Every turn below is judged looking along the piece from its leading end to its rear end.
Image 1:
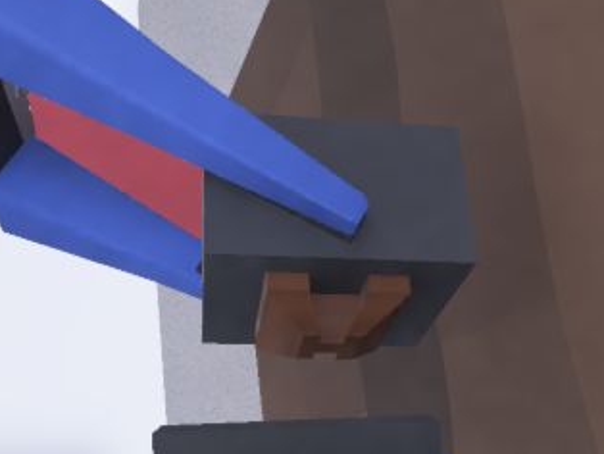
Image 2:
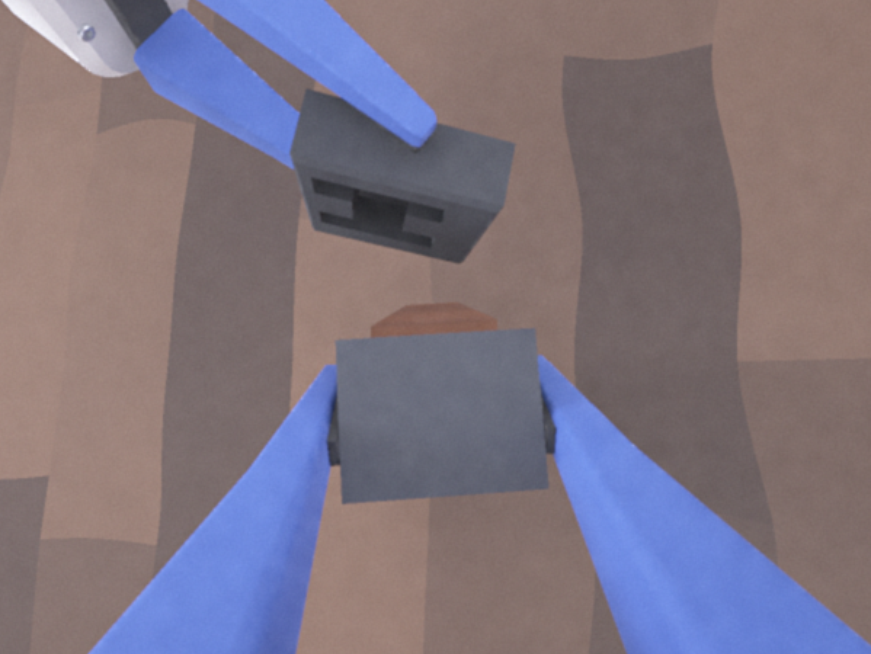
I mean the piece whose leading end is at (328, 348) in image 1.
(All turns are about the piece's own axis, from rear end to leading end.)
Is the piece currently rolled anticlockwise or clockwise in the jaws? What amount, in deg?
clockwise, 1°

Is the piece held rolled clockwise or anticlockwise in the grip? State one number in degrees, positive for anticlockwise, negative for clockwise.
-1

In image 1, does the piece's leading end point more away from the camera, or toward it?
toward
